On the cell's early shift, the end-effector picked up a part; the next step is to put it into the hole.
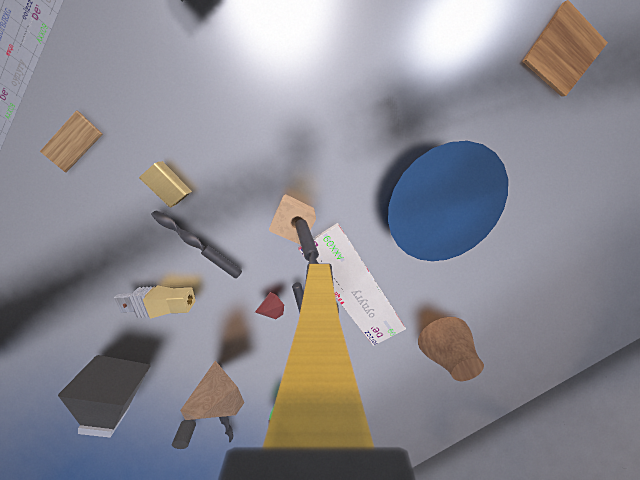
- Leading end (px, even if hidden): (301,223)
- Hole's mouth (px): (297,223)
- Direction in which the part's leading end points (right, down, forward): [-0.25, -0.60, 0.76]
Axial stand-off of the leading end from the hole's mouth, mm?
Hard to tell at this size: about 0 to 13 mm. A closer look would settle it.
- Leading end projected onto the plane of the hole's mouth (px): (301,223)
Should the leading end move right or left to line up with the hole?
Left
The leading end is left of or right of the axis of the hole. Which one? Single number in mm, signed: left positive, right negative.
-2.7
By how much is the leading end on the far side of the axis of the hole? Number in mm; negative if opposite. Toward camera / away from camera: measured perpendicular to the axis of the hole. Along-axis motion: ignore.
0.1
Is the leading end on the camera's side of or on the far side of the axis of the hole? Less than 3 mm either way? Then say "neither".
neither
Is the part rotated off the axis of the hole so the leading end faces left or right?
Left
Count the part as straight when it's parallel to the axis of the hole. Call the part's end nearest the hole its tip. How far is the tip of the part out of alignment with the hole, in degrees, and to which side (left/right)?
11 degrees, left
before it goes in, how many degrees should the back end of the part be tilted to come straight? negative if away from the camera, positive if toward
+14°
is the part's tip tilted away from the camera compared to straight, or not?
no
